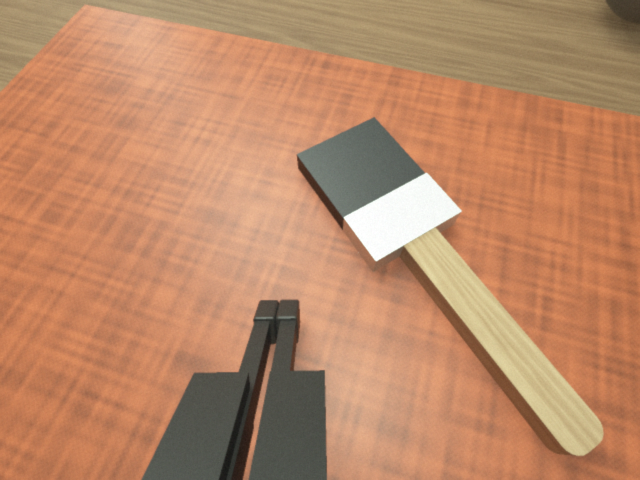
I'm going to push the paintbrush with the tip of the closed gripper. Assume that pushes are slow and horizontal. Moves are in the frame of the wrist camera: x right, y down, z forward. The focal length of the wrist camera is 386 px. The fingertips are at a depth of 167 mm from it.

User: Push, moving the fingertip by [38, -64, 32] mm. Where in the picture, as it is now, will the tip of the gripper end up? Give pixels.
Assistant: [360, 176]

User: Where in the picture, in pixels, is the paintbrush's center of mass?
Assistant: [412, 236]

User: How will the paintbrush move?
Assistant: It slides, and turns clockwise by about 20° (seen from above).
